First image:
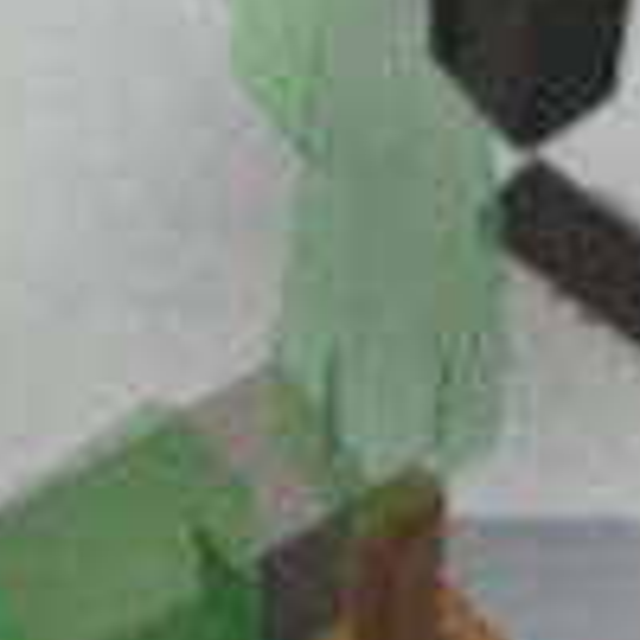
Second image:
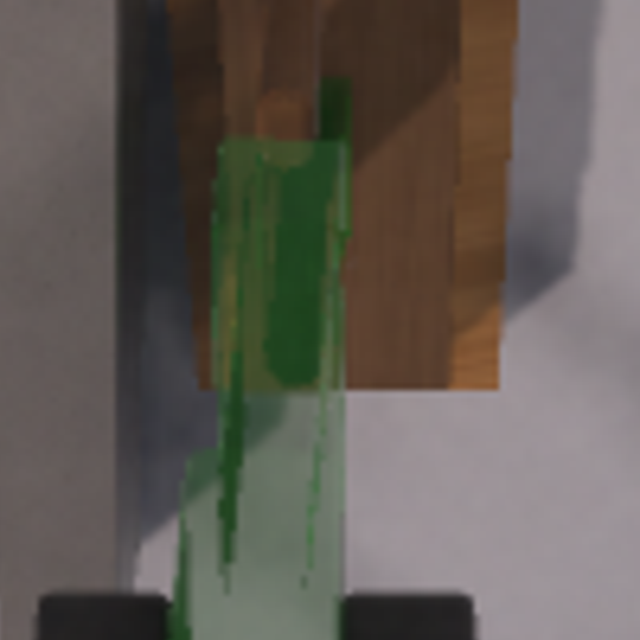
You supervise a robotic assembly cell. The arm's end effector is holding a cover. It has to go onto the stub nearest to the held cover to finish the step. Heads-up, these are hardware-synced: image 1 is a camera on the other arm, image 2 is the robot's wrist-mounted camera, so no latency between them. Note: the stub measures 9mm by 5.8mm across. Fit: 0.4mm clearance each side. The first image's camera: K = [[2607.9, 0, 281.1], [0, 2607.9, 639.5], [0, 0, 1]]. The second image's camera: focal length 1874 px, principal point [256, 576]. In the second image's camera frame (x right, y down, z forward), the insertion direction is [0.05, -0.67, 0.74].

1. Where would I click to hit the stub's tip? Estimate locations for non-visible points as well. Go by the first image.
[398, 503]
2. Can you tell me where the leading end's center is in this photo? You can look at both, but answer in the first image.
[384, 444]
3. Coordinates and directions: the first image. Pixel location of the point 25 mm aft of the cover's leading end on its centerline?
[392, 270]
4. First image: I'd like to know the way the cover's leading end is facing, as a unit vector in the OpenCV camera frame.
[0.01, 0.42, 0.91]
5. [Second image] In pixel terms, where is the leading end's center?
[279, 206]
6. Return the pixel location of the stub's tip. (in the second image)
[285, 133]
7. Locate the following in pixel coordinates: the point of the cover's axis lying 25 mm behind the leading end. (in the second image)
[272, 358]
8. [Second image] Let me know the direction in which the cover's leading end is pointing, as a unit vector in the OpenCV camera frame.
[0.03, -0.67, 0.74]
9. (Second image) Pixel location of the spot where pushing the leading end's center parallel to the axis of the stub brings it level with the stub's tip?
[284, 147]
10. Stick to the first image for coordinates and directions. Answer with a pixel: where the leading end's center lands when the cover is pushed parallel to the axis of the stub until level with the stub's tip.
[383, 513]
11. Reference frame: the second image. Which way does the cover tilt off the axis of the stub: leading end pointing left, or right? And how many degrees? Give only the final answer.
1 degree left
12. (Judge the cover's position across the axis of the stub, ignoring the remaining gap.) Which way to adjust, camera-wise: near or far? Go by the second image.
Near.
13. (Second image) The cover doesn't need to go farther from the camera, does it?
No, it doesn't.
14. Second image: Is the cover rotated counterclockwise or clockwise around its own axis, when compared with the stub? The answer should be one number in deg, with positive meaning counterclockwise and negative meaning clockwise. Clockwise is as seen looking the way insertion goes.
-2
